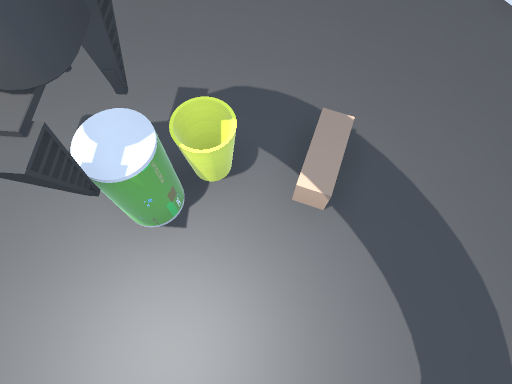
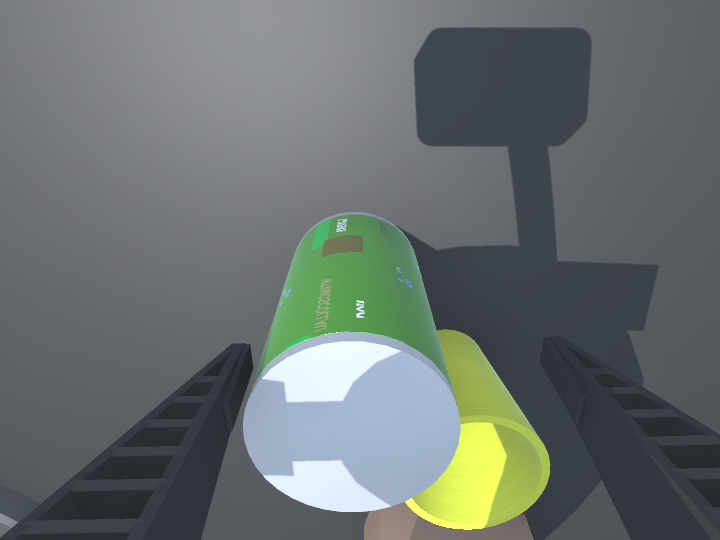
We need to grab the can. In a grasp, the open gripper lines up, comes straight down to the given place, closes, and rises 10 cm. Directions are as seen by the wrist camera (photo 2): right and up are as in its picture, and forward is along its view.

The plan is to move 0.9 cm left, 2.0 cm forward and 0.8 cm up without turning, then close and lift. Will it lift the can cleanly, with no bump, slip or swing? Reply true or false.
true

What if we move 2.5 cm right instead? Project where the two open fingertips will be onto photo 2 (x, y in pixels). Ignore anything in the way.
(327, 355) and (617, 349)

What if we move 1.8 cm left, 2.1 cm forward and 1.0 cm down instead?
(215, 372) and (471, 366)

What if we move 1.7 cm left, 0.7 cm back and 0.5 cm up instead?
(193, 342) and (495, 336)

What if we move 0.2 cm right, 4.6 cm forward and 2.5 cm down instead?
(281, 394) and (506, 390)

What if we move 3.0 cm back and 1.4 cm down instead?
(227, 426) and (582, 419)

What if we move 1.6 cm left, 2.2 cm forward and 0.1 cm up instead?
(222, 342) and (475, 337)

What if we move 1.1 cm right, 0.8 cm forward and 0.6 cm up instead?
(289, 335) and (564, 329)

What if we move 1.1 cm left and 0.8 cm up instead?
(217, 331) and (506, 325)
